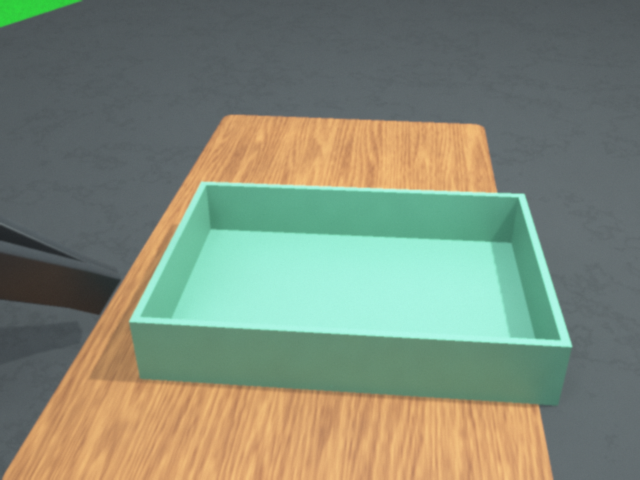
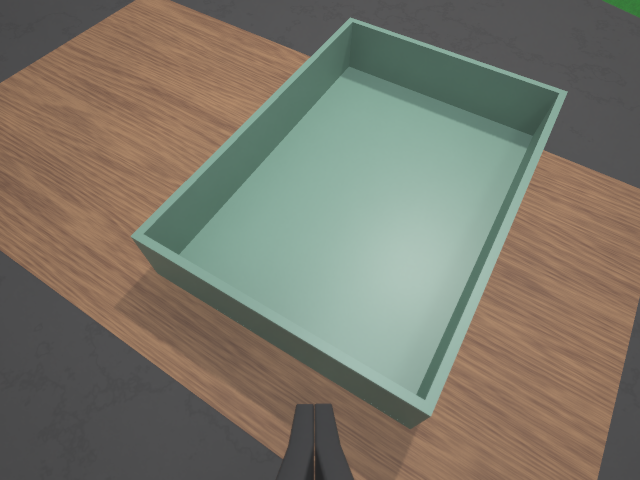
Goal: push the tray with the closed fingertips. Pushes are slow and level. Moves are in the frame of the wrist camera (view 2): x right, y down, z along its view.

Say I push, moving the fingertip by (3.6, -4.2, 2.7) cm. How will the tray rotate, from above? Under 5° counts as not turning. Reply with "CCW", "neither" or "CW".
CCW
